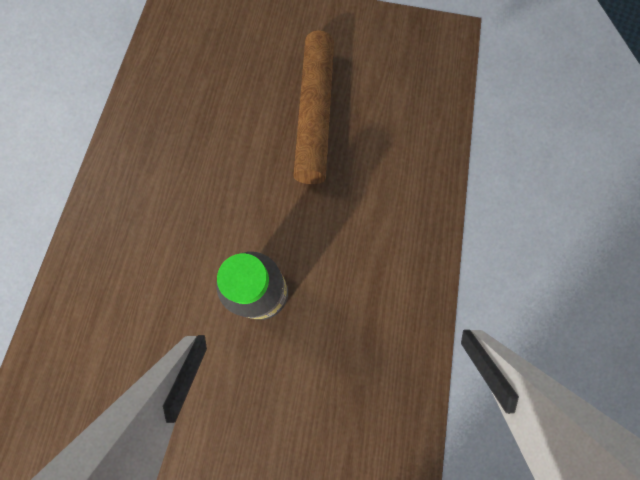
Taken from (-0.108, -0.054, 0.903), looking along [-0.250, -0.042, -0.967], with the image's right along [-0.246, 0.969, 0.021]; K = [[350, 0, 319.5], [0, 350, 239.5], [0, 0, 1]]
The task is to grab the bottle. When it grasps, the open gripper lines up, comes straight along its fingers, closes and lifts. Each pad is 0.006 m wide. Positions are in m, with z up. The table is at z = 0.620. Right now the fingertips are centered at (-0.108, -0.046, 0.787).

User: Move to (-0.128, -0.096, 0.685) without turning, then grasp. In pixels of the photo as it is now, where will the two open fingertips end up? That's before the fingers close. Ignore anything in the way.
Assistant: (187, 283) and (320, 281)

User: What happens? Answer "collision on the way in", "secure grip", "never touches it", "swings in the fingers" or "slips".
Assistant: secure grip

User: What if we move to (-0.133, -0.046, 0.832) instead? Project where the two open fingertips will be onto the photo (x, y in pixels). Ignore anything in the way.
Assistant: (181, 227) and (565, 222)

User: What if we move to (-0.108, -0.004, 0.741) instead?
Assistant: (327, 363) and (511, 358)

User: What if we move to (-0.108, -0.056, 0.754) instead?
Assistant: (206, 333) and (404, 328)

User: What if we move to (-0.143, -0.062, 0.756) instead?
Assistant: (218, 247) and (407, 244)

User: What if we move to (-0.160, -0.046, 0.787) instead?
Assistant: (254, 193) and (482, 191)

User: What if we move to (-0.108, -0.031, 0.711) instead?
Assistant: (276, 345) and (430, 341)

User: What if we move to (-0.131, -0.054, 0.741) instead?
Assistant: (235, 283) and (411, 280)

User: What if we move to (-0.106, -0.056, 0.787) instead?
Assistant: (174, 338) and (430, 333)
